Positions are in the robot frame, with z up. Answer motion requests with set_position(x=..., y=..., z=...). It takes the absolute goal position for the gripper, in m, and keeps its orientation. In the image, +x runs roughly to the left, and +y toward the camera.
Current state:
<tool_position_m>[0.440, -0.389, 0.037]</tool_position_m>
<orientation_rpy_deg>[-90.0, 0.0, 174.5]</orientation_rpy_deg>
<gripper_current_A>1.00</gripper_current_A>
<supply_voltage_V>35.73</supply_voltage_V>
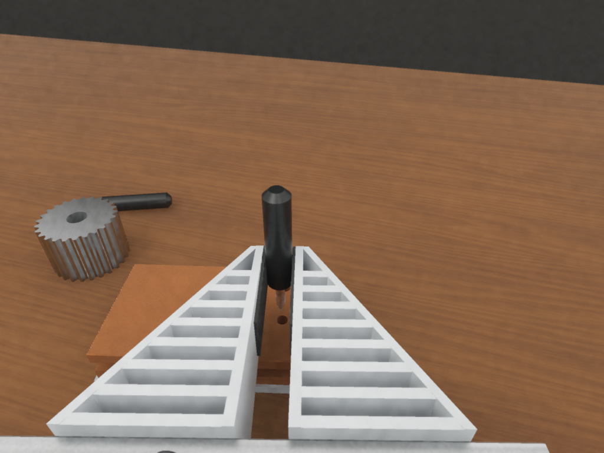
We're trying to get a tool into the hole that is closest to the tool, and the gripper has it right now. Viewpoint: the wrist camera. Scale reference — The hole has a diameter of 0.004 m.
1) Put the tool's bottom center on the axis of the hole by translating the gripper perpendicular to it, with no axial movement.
set_position(x=0.440, y=-0.386, z=0.037)
